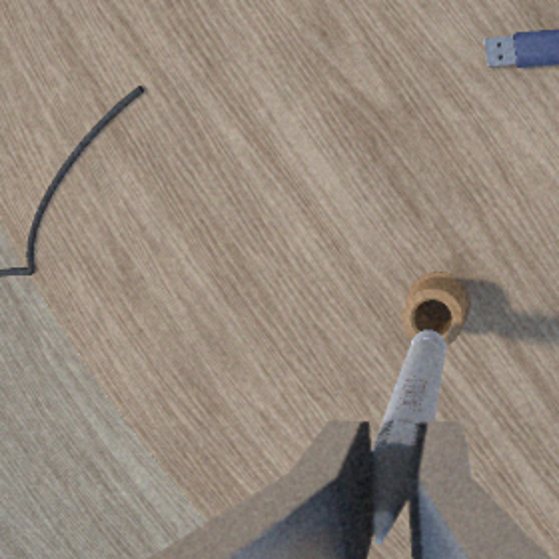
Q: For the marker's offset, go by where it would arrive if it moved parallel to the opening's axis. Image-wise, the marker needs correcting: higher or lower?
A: Higher
